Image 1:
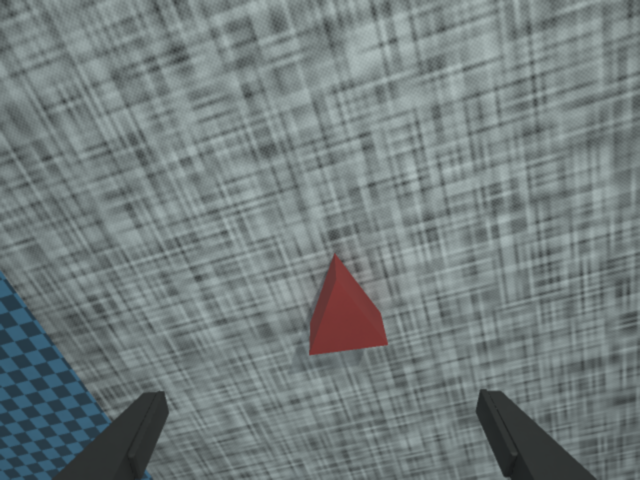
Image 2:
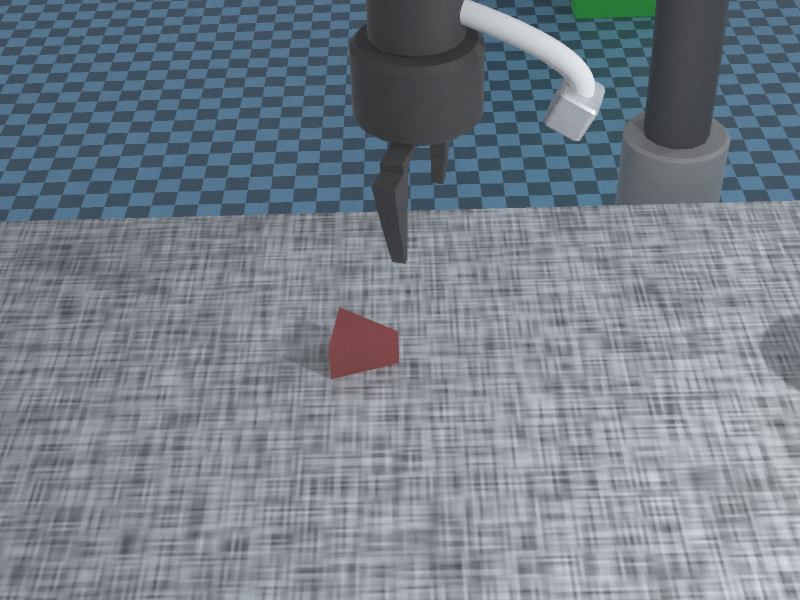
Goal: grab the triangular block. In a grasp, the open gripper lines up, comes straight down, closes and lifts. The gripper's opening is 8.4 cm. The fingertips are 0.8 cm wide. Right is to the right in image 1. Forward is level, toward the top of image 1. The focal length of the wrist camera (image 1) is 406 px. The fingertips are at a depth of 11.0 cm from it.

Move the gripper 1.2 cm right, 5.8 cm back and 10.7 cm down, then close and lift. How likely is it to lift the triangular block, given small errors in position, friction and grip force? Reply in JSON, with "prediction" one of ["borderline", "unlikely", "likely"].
{"prediction": "likely"}

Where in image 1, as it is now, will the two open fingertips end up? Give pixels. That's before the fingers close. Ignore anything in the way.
(268, 330) and (415, 329)
